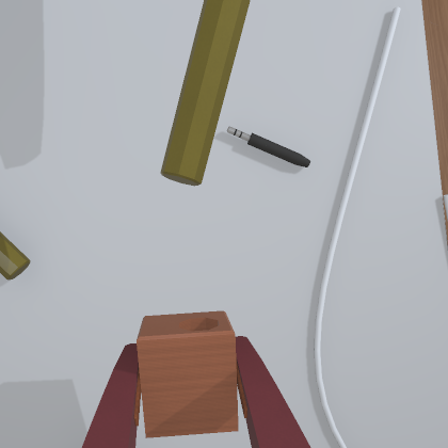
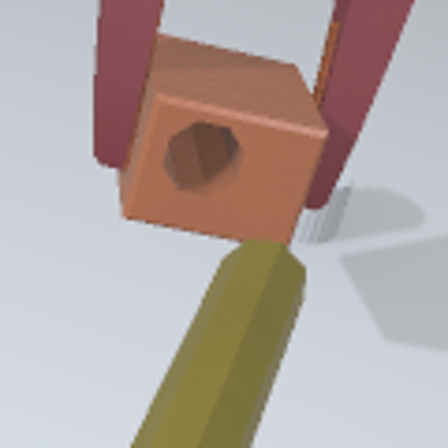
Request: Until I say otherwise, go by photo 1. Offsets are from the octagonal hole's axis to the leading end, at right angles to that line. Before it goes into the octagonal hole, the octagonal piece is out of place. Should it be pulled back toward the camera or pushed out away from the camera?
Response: Pushed out

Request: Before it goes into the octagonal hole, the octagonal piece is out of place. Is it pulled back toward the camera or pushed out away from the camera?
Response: Pulled back

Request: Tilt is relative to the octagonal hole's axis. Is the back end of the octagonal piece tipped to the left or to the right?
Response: right

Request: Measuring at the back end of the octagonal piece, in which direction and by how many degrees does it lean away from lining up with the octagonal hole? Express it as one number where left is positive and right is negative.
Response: -19°

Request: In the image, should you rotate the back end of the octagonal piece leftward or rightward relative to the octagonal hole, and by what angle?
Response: Leftward, 19°

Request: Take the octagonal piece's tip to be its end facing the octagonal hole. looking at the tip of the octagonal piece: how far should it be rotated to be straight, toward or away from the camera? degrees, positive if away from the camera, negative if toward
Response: +6°

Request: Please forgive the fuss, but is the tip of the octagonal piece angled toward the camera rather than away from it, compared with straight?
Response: Yes

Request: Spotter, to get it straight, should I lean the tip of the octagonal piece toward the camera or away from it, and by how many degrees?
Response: Away from the camera, 6°

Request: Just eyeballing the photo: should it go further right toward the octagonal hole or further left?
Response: It should go further right.

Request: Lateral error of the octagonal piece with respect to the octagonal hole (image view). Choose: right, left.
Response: Left
